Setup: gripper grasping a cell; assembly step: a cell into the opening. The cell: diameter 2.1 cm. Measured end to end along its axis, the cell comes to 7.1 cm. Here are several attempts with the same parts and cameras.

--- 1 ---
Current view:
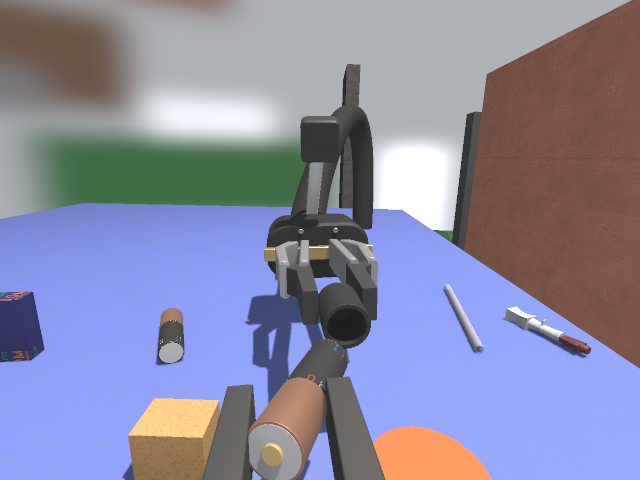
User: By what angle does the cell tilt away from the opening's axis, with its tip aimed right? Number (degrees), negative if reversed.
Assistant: 19
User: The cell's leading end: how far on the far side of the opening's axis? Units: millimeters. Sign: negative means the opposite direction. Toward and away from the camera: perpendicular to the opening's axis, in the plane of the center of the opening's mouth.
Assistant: 5.1
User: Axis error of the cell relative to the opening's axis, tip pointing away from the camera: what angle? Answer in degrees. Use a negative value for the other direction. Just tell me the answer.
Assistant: 15

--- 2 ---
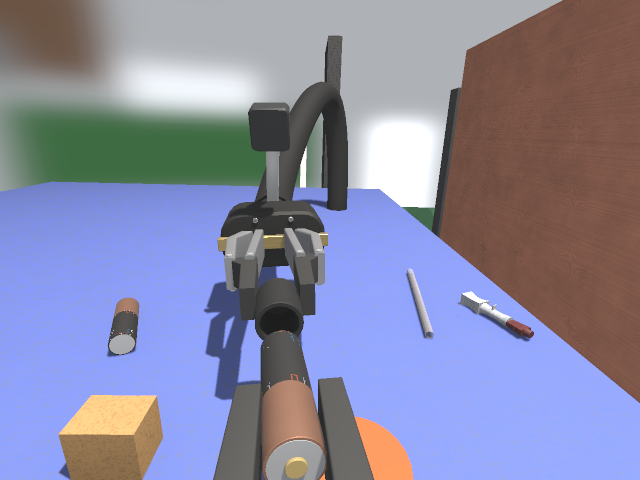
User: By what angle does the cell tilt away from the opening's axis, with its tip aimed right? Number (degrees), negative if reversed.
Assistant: -2
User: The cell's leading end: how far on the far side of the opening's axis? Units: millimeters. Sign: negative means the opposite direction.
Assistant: 2.7
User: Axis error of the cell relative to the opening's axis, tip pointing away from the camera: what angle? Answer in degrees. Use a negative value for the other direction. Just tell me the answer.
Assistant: 5

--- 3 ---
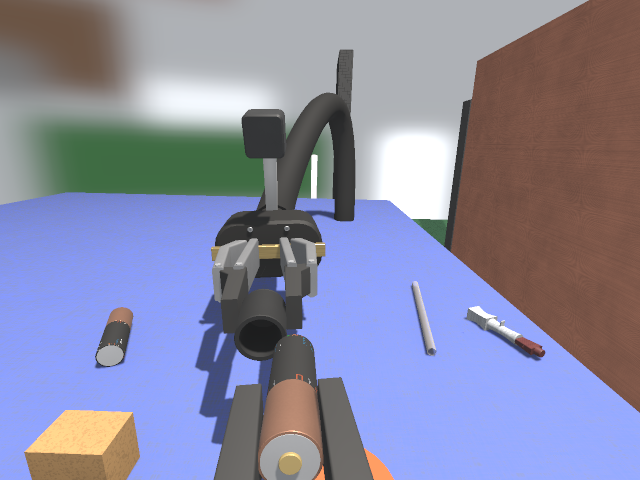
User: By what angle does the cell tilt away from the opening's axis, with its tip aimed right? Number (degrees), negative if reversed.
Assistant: 3
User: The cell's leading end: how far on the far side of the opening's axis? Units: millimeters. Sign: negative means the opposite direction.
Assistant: 4.1
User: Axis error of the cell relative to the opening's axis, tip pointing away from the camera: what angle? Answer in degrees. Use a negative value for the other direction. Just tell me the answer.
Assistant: 7

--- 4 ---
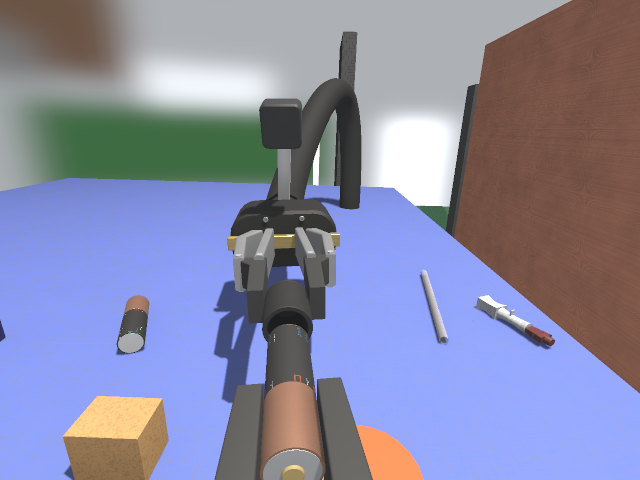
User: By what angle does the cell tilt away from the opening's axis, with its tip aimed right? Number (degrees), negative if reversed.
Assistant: 0
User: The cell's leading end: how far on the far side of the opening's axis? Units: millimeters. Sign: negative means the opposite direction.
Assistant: 0.0
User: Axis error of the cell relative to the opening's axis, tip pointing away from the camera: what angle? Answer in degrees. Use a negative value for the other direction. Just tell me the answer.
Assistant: 0

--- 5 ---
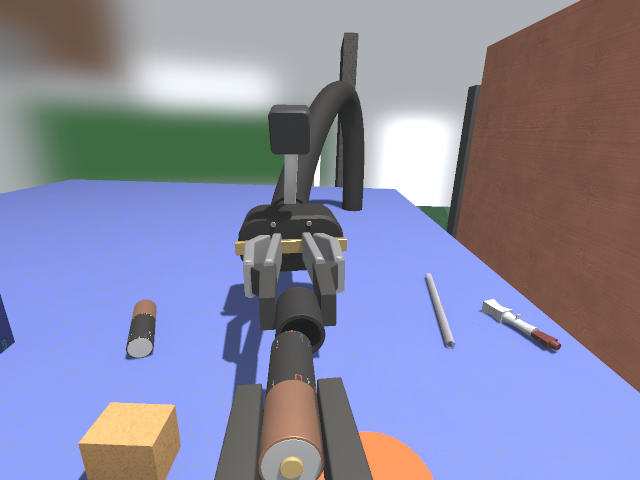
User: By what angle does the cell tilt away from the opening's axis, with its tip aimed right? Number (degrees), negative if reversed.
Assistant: 1
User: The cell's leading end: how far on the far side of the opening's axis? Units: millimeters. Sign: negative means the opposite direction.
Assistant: -0.5
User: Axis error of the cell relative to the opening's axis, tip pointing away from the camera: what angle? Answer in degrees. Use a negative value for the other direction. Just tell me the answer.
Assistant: 6

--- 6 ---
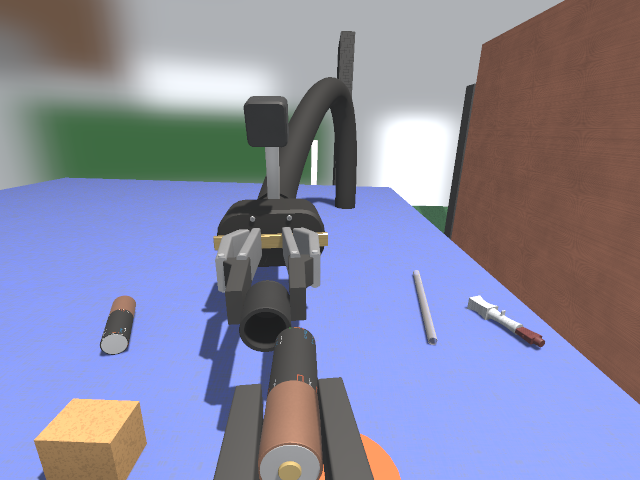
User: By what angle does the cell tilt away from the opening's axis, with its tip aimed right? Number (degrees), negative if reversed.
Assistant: 4
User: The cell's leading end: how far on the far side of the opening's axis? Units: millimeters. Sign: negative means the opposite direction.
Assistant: 3.1
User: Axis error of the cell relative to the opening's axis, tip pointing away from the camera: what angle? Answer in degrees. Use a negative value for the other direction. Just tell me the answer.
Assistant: 3

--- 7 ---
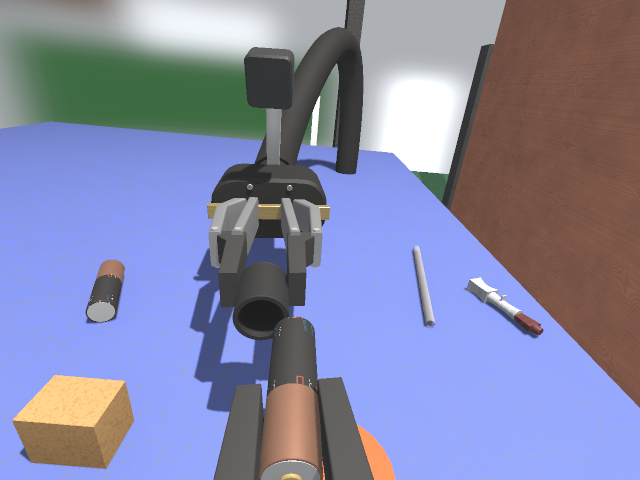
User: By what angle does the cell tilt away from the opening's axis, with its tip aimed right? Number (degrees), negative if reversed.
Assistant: 3
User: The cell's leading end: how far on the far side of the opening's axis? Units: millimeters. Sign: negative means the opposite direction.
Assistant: 8.4
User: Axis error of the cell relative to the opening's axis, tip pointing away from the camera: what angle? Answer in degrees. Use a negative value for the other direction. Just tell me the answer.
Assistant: 0

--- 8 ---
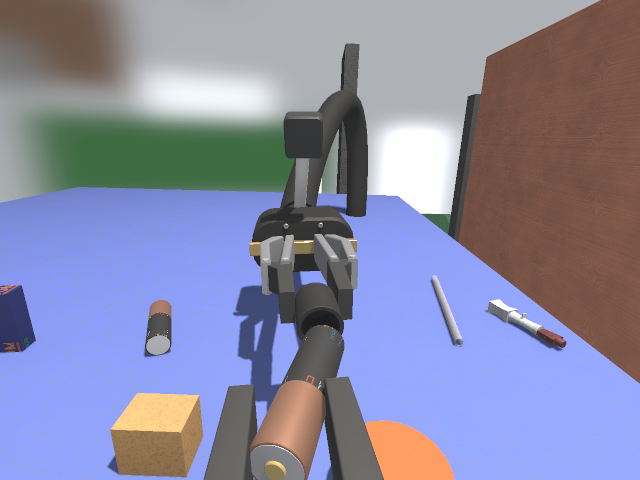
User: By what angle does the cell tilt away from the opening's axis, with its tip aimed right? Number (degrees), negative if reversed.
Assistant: 20
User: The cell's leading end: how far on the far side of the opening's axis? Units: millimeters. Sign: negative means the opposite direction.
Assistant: -4.7
